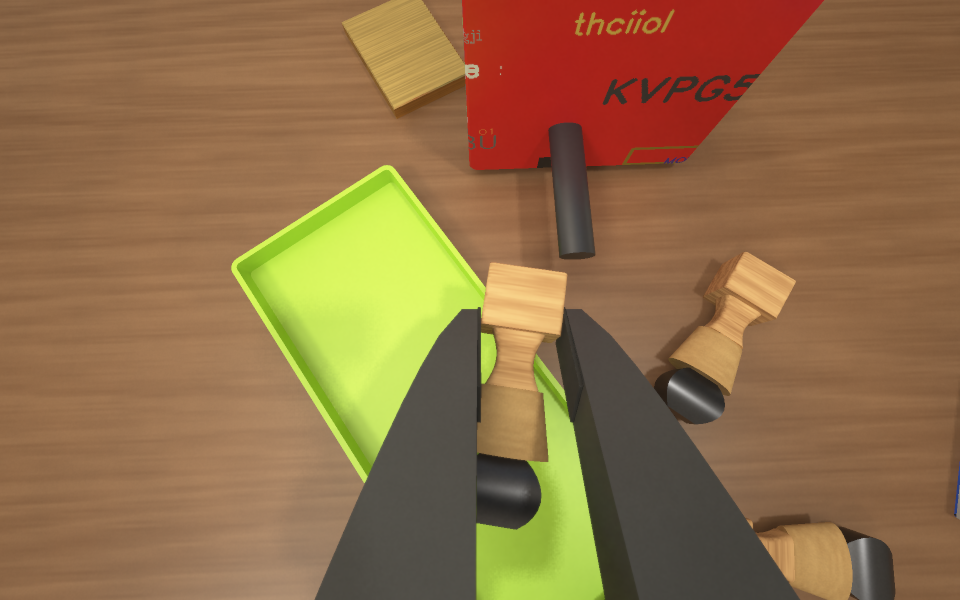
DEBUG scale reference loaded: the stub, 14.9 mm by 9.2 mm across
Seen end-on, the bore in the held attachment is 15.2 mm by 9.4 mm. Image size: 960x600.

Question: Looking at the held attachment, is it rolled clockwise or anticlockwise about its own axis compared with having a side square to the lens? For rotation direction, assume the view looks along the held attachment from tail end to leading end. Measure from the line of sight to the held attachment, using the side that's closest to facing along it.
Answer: Clockwise
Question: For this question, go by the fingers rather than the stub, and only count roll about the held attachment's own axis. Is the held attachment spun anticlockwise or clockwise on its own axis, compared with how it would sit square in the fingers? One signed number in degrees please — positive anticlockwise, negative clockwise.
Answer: 0
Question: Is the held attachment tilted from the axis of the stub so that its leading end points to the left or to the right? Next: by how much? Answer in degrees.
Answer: Right, 11°
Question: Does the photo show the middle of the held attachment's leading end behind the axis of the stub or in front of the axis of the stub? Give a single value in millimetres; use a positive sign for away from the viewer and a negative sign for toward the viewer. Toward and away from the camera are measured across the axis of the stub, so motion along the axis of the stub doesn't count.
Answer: -26
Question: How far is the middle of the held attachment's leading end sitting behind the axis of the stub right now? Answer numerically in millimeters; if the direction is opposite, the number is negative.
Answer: -26
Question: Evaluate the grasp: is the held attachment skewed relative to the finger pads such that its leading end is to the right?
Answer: Yes
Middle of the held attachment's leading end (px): [525, 275]
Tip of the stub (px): [577, 256]
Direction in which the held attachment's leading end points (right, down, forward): [0.15, -0.96, 0.23]
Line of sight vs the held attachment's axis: 73°
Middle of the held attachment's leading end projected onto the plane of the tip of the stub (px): [523, 238]
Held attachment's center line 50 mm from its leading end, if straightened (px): [535, 423]
